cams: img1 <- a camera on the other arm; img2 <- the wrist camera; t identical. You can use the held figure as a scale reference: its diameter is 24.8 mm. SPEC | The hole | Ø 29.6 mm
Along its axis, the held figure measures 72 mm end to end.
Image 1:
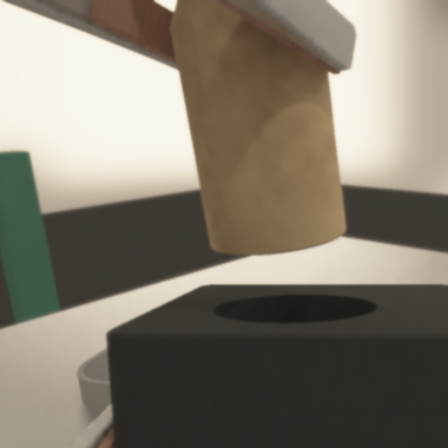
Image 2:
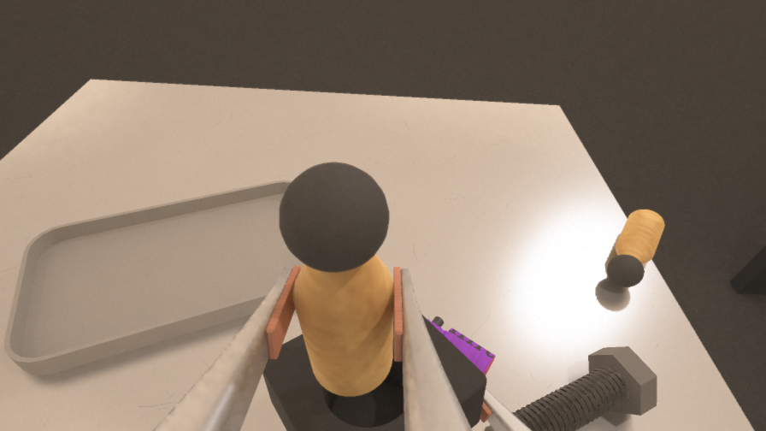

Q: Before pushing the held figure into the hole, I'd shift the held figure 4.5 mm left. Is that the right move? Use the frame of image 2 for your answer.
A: Not yet. That move goes the wrong way. Tilt the held figure's rear end 11° farther from the camera, pivoting on its leading end. Move the held figure 4.5 mm right. Then push it straight in.
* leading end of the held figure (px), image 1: (279, 238)
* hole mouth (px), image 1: (296, 306)
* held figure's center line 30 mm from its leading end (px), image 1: (254, 65)
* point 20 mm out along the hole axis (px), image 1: (294, 195)
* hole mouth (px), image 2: (369, 382)
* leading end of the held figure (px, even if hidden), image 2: (352, 356)
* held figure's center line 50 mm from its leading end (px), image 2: (339, 252)
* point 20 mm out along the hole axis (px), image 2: (365, 341)
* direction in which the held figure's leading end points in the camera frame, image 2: [0.01, 0.70, 0.72]
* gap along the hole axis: 12.2 mm
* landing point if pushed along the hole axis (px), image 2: (354, 380)
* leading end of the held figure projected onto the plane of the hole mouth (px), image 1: (281, 303)
